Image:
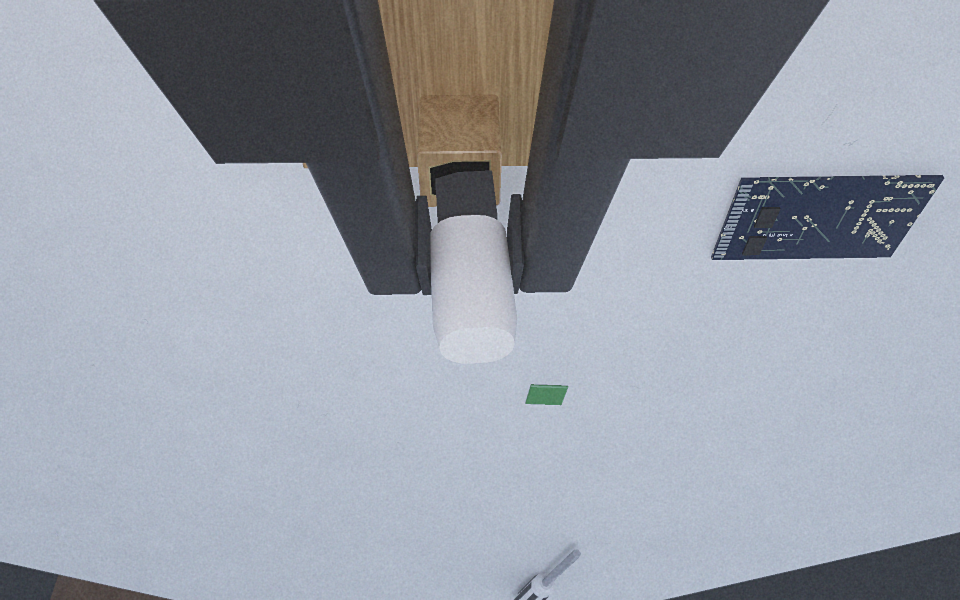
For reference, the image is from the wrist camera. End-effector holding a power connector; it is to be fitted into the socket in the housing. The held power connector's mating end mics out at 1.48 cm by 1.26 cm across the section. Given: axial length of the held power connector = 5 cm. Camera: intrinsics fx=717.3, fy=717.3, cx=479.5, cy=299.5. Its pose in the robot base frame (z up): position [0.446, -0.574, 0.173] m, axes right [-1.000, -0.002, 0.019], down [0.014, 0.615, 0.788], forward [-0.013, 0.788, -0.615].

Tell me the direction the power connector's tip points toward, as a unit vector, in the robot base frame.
[0.05, 0.00, -1.00]

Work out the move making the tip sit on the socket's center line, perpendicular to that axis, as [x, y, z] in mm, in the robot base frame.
[1.0, -1.5, 0.0]

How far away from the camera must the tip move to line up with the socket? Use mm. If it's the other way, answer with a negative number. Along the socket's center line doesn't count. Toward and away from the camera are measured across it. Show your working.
Tip at (463, 189), socket at (460, 180)
Gap along the axis ≈ 1.6 mm
Pushed straight in, it lands at (463, 184)
Its miss has a component of 4.0 px away from the camera
Scale that way ≈ 2.8 px/mm
Offset = 4.0 / 2.8 = 1.4 mm
Answer: -1.4

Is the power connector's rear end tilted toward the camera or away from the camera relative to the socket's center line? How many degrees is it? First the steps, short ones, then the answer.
If it were straight, the power connector would be seen about 43° from end-on
It's seen about 43° from end-on
Its rear end leans 43 - 43 = 0°
Answer: 0 deg

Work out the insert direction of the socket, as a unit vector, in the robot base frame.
[0.00, 0.00, -1.00]

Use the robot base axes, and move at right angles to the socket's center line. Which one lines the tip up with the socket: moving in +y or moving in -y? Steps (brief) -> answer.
Move right ≈ -1.0 mm, along [-1.00, 0.01, 0.00]
Move away from the camera ≈ -1.4 mm, along [0.01, 1.00, 0.00]
y: -1.0 × 0.01 + -1.4 × 1.0 = -1.4 mm
Answer: -y

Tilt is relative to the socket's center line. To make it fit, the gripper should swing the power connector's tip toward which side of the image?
Right

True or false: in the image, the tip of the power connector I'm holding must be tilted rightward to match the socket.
True

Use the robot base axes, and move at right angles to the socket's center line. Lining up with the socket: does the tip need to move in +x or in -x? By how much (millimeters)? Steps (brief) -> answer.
Move right ≈ -1.0 mm, along [-1.00, 0.01, 0.00]
Move away from the camera ≈ -1.4 mm, along [0.01, 1.00, 0.00]
x: -1.0 × -1.0 + -1.4 × 0.01 = 1.0 mm
Answer: 1.0 mm +x
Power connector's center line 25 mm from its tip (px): (469, 260)
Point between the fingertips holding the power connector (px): (469, 262)
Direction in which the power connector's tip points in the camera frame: [-0.07, -0.79, 0.61]
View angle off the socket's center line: 43 deg
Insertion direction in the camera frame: [-0.02, -0.79, 0.61]
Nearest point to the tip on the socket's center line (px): (460, 185)
